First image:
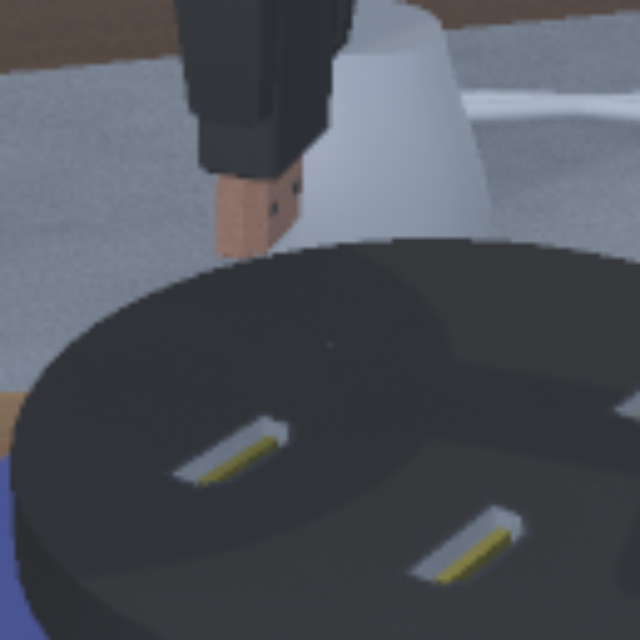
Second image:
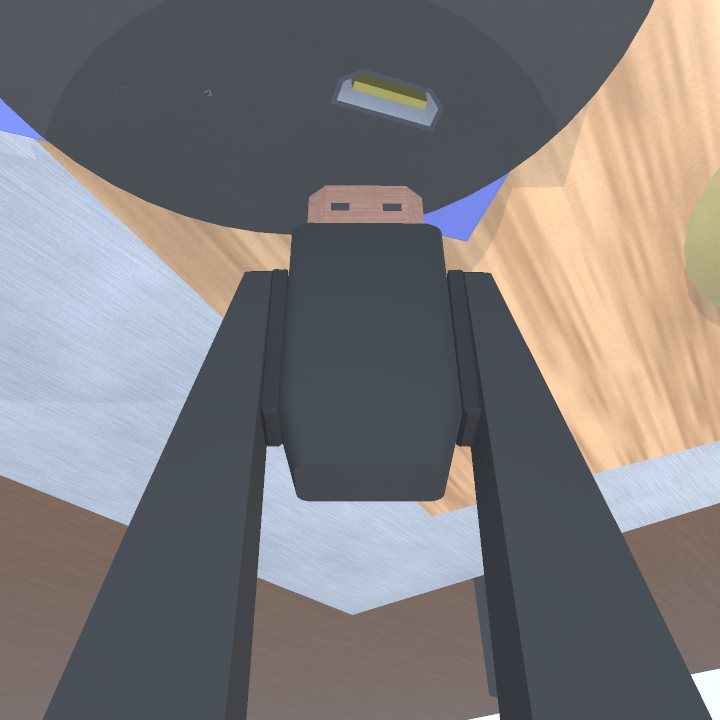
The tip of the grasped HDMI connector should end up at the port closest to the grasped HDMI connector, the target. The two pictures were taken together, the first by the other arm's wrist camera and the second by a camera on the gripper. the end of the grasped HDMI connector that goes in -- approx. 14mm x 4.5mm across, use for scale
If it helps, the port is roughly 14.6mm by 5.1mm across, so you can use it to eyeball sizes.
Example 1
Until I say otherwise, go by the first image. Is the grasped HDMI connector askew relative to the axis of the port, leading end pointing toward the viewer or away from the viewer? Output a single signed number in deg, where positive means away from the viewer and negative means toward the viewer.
-1.4

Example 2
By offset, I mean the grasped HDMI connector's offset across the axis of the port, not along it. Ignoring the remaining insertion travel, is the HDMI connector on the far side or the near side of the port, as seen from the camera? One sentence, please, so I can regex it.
It is on the far side.

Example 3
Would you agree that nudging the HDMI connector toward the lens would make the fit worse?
No

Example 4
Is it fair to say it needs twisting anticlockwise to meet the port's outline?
No

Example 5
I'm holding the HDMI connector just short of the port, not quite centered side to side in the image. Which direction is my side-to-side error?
Rightward.

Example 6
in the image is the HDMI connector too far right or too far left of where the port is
too far right

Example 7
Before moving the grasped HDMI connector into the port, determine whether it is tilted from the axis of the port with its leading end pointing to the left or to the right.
left

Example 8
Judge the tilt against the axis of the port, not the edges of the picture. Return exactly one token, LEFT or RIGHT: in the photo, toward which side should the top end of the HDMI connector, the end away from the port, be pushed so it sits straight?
LEFT
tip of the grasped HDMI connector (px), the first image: (262, 233)
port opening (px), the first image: (238, 452)
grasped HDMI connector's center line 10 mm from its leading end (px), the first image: (265, 140)
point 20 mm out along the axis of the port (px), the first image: (238, 276)
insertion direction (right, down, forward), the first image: [-0.05, 0.91, 0.41]
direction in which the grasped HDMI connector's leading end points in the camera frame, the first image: [-0.08, 0.92, 0.38]
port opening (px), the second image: (390, 98)
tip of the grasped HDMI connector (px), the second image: (365, 198)
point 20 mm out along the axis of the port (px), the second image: (400, 188)
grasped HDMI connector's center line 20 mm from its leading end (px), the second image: (367, 318)
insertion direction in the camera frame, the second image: [-0.04, -0.79, 0.61]
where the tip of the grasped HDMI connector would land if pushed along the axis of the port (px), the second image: (358, 94)
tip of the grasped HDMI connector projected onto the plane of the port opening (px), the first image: (261, 431)
